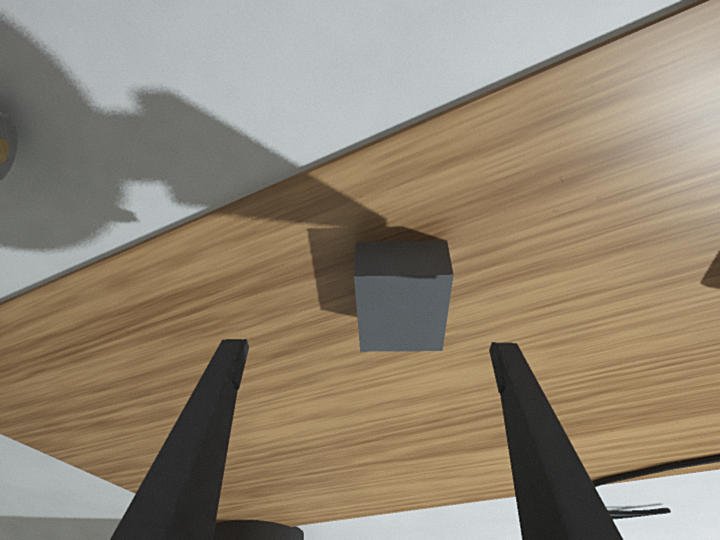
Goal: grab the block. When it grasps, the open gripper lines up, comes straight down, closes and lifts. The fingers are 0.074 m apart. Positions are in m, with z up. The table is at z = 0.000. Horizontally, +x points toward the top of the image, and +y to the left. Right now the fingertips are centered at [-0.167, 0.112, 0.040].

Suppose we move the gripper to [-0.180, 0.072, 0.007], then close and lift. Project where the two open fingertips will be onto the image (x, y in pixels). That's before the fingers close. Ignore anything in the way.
[376, 294] and [572, 296]

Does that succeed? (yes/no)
no

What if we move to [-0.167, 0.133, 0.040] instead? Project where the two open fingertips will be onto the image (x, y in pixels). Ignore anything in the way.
[182, 341] and [422, 344]
